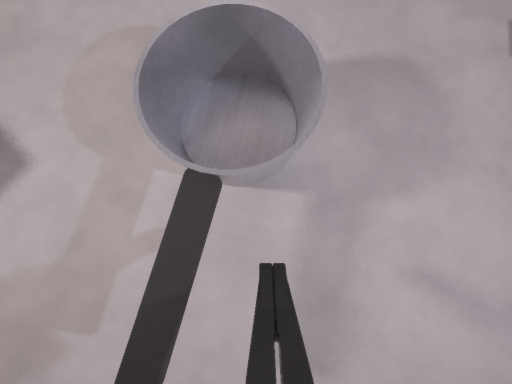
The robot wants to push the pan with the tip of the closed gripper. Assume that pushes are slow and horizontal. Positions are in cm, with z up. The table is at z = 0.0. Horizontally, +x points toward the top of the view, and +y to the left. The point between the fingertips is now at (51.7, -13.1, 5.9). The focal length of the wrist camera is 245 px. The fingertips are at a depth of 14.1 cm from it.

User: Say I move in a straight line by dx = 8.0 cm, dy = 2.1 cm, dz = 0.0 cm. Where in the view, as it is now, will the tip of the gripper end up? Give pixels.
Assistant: (237, 136)

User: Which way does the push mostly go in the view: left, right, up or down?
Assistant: up

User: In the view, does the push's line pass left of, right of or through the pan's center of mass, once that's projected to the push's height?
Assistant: Through it

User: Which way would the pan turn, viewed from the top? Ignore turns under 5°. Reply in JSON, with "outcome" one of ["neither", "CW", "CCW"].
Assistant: {"outcome": "neither"}

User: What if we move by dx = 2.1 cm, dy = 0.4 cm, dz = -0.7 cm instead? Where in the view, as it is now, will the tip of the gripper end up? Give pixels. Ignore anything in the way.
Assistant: (265, 230)
